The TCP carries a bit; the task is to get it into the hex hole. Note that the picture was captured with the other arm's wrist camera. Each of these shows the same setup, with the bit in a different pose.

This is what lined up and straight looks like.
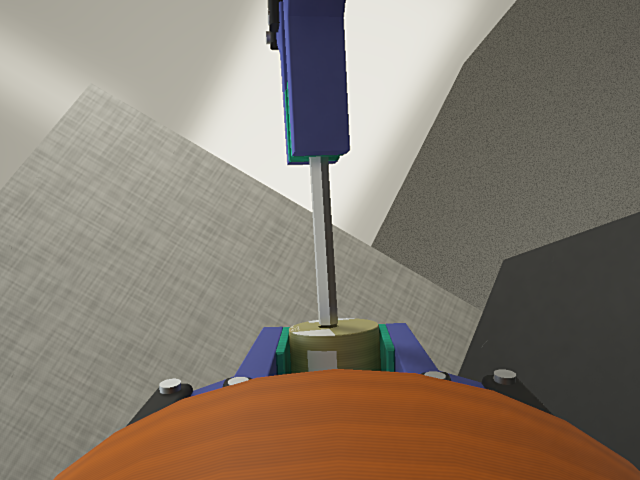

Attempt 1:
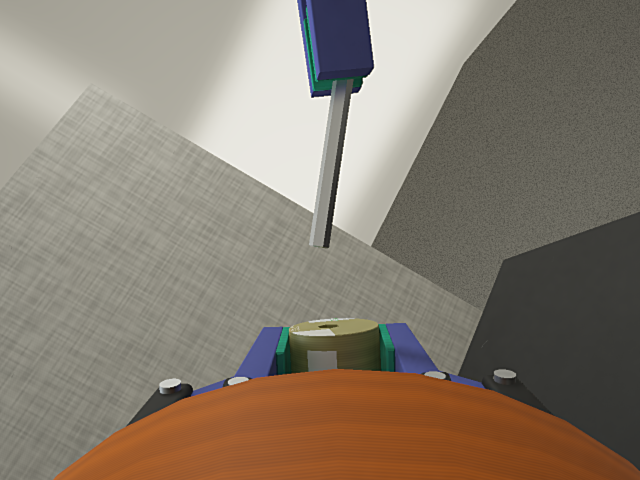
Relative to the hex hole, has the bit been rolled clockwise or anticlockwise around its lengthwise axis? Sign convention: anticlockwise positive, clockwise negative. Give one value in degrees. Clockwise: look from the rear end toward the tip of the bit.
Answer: 13.4
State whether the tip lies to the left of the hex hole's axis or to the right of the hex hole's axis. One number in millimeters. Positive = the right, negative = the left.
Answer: -1.6
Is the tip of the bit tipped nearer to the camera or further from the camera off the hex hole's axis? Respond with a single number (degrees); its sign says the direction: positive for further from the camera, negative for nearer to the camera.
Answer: -1.5
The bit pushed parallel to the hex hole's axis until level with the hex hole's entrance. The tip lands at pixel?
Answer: [323, 326]
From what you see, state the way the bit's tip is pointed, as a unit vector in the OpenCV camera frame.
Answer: [-0.14, 0.99, -0.02]
